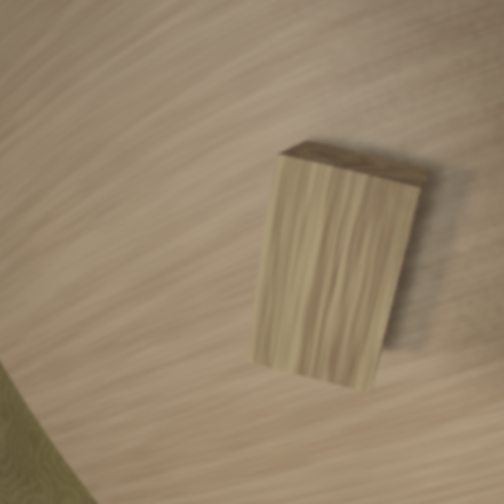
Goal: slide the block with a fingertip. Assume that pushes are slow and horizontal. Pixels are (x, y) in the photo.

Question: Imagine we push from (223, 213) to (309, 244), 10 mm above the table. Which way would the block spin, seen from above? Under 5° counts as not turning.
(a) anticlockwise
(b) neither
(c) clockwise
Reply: b
